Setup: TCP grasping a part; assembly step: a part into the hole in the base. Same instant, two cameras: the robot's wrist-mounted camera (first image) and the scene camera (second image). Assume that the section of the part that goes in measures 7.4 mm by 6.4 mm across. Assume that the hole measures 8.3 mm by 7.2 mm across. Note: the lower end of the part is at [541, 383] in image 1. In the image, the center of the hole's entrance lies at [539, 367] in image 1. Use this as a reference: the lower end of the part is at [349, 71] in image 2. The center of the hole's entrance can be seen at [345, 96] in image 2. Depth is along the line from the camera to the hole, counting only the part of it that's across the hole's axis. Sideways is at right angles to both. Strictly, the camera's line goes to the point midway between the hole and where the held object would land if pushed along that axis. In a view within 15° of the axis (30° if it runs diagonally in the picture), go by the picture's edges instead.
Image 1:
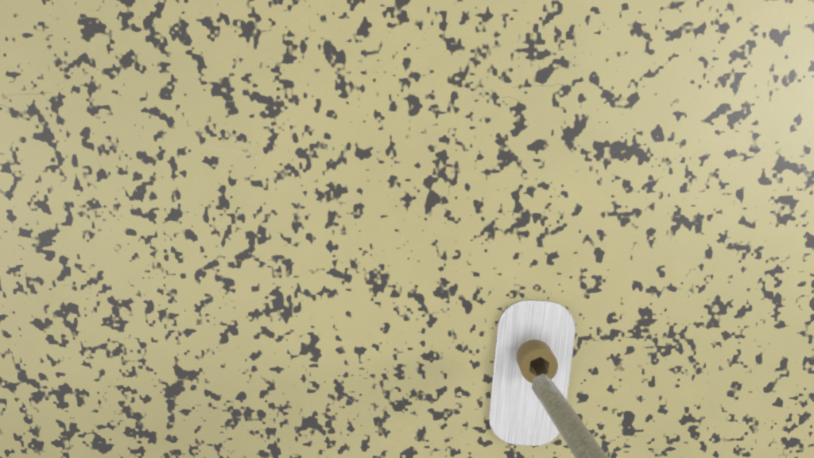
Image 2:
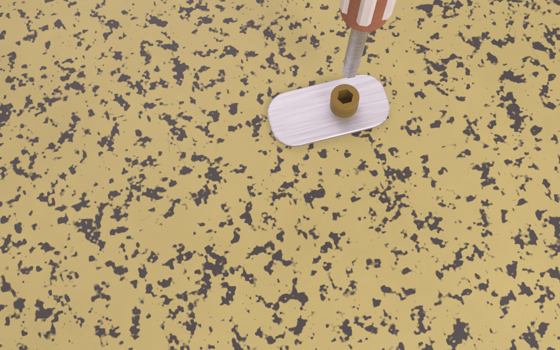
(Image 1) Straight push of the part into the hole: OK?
No. Swing the part's back end 4.6 degrees left and 2.5 degrees to the near side, pivoting on its tip. Roll it 2.2 degrees counterclockwise, as seen from its back end. Move the part 2 mm right and 3 mm to the far side. Then guide it straight in.
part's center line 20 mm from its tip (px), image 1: [560, 411]
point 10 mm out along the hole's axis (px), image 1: [545, 378]
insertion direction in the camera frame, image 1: [0.02, -0.18, 0.98]
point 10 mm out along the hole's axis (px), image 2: [346, 87]
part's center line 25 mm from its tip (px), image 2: [355, 49]
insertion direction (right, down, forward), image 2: [0.02, 0.35, 0.94]
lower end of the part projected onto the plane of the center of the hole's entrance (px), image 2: [347, 89]
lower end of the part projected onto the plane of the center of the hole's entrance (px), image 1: [530, 361]
